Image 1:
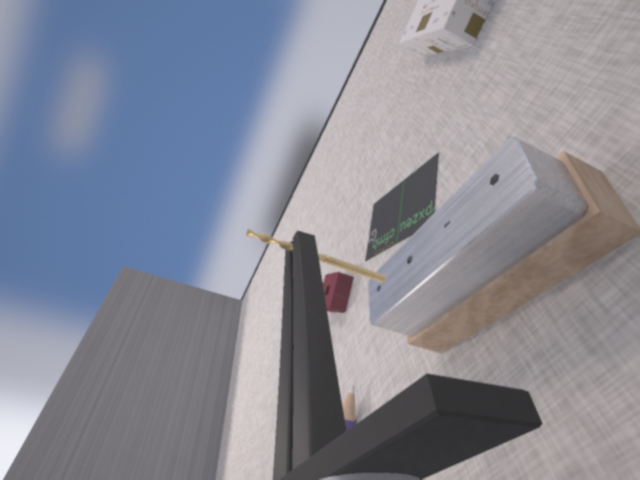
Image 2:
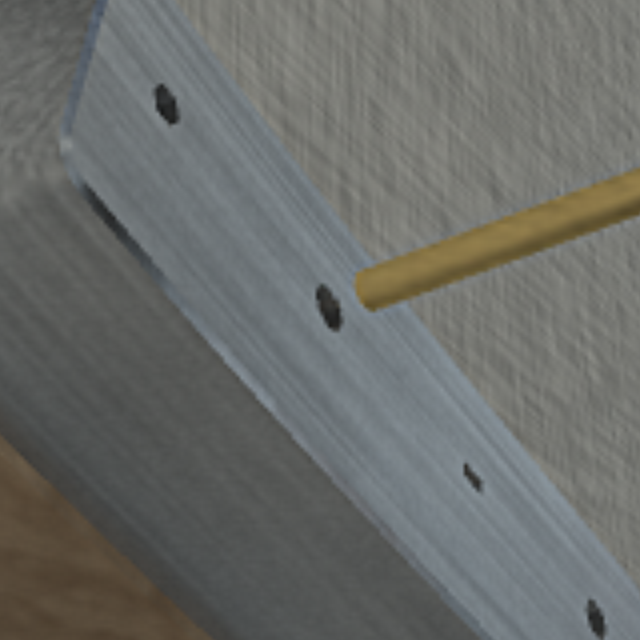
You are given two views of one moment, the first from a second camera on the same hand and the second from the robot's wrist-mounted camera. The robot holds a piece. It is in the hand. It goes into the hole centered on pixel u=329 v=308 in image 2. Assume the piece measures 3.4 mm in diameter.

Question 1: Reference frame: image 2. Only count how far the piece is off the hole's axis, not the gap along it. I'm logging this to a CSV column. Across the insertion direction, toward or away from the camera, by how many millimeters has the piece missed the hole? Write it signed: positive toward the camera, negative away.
12
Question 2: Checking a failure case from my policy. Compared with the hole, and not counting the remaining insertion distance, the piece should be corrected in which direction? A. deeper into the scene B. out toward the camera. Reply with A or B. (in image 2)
A
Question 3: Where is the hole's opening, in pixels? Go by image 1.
[409, 259]
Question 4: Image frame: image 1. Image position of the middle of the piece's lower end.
[384, 279]
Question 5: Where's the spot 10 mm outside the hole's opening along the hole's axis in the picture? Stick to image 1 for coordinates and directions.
[389, 252]
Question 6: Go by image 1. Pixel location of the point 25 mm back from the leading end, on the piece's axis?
[331, 261]
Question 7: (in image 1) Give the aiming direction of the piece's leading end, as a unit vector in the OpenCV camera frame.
[0.90, 0.32, 0.29]
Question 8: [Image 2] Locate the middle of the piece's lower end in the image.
[362, 292]
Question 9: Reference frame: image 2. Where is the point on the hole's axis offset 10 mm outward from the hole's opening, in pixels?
[431, 271]
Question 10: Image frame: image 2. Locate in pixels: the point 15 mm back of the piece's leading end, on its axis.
[530, 231]
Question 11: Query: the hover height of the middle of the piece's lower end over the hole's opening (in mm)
9
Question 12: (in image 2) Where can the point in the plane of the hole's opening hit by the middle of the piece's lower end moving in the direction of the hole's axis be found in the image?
[272, 325]
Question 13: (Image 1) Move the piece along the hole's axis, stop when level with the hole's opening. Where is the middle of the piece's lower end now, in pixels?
[401, 284]
